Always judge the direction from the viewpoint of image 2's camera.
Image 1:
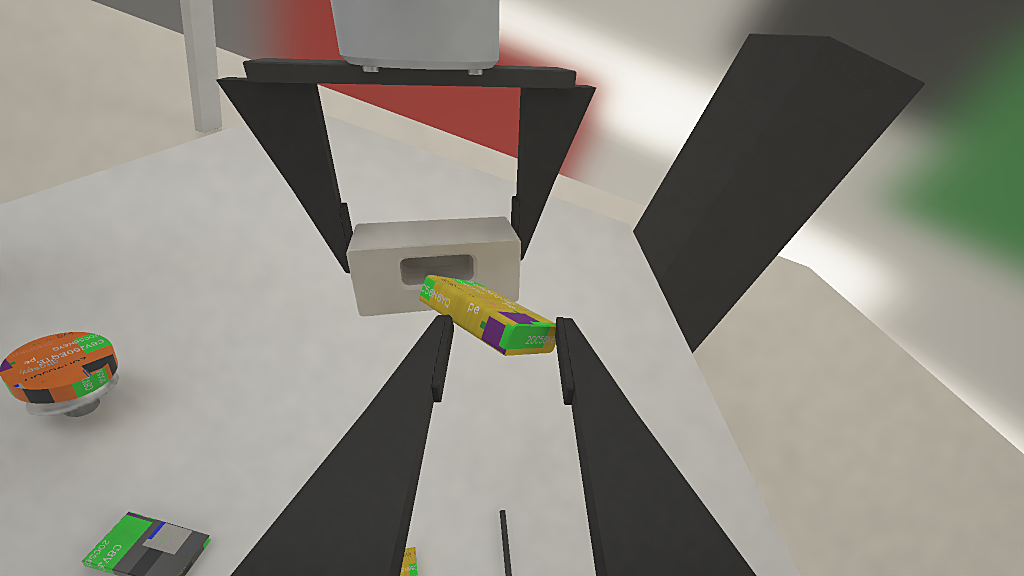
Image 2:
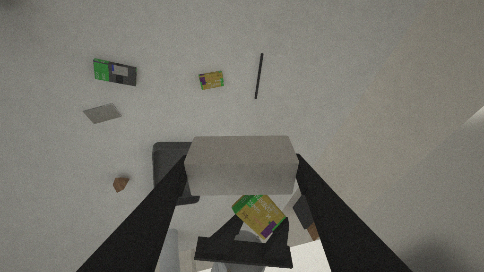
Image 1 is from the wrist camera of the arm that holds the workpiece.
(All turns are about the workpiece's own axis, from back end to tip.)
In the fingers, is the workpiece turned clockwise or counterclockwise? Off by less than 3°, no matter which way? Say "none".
counterclockwise
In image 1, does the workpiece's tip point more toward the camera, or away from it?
away
